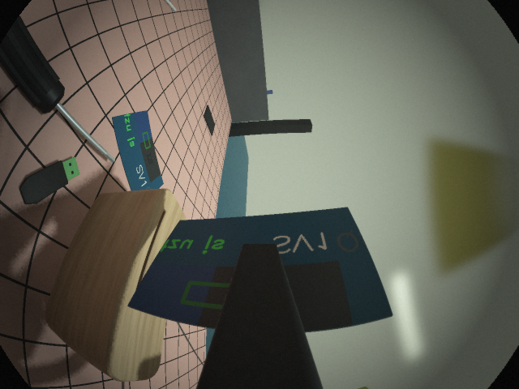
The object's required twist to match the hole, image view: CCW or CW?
CCW
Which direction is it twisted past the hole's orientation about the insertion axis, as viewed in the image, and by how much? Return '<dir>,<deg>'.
clockwise,16
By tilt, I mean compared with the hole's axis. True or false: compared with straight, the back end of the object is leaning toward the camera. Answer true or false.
true
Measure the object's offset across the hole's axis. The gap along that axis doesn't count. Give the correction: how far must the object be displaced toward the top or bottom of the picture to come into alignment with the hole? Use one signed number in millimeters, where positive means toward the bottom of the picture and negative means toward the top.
-2.2 mm
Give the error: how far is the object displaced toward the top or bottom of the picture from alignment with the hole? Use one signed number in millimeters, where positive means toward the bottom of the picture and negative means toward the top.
+2.2 mm
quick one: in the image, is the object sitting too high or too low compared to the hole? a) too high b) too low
b
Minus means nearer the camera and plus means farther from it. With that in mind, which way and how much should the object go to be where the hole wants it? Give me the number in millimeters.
+8.5 mm
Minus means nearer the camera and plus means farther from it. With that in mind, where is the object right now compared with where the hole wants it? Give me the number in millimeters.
-8.5 mm
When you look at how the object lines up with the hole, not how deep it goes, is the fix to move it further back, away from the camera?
Yes
